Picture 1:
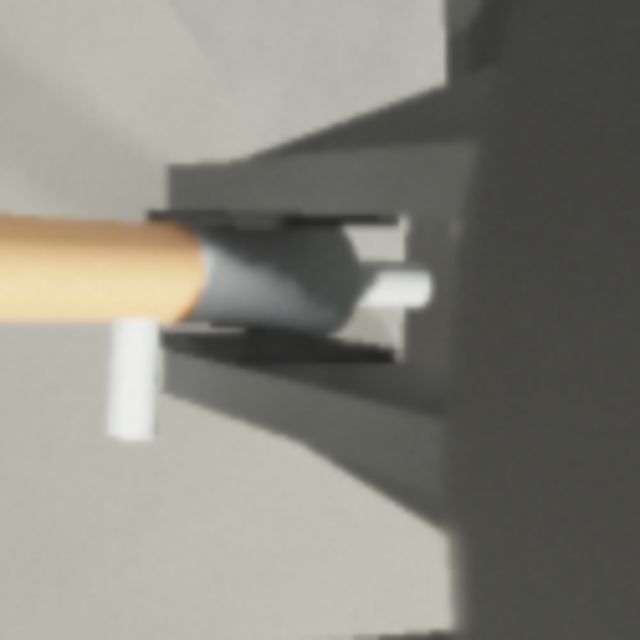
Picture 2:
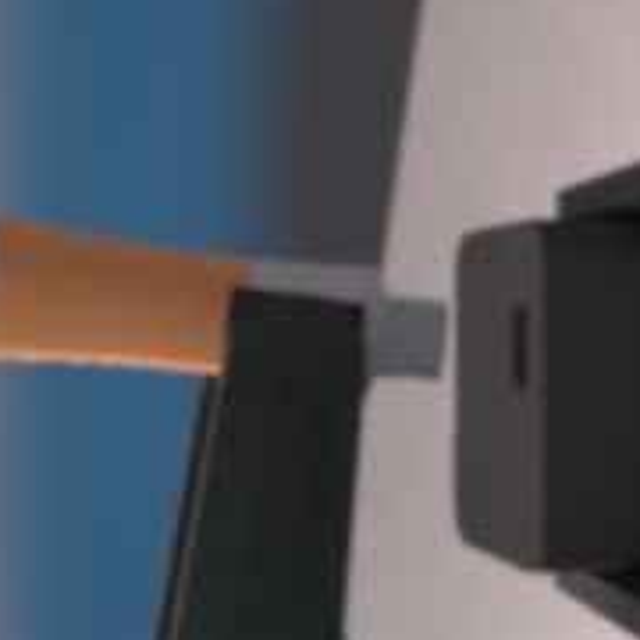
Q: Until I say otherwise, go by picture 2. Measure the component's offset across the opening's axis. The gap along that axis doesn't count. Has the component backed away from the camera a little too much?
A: Yes

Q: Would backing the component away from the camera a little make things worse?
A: Yes

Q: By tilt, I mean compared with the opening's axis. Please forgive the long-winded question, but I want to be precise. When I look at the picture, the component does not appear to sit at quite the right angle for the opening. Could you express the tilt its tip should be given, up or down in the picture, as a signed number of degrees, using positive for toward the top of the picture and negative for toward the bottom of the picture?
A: +7°

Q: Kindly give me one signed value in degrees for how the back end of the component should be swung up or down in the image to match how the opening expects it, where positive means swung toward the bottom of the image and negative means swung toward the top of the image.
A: +7°
